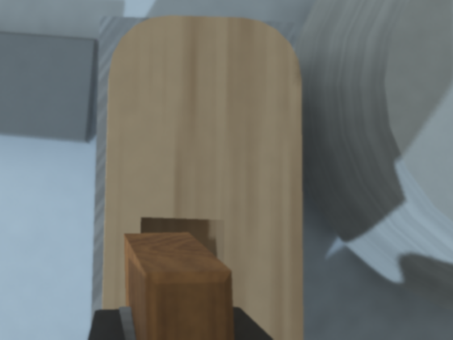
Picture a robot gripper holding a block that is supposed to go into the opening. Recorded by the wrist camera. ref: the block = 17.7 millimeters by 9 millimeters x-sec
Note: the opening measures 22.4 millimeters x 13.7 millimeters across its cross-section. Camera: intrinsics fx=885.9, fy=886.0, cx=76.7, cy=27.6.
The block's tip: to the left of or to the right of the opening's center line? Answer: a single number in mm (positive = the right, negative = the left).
-5.3
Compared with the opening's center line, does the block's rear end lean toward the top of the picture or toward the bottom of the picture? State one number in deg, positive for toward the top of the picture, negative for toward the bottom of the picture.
-3
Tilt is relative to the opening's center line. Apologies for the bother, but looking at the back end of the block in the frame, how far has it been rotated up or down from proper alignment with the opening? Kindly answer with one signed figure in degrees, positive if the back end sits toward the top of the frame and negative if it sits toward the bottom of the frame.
-3°
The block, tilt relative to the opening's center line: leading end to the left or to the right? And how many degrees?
Left, 2 degrees
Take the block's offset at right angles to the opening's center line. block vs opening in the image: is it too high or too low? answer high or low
high
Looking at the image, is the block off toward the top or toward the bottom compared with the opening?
It's off toward the top of the image.
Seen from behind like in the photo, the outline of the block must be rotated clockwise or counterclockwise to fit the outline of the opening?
clockwise
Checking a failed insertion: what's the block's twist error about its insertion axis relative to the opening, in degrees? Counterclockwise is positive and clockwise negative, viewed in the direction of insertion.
3°
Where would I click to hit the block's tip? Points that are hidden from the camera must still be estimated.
[157, 296]
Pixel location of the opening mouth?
[181, 288]
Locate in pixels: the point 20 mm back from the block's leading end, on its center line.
[175, 330]
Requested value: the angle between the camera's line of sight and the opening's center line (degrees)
9 degrees
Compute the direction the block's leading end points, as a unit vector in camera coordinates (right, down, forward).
[-0.01, 0.11, 0.99]
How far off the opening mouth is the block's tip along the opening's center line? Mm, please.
Can't tell exactly when looking along the axis: about 18 to 34 mm. A side view would help.
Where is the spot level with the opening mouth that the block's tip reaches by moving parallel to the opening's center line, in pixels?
[148, 278]
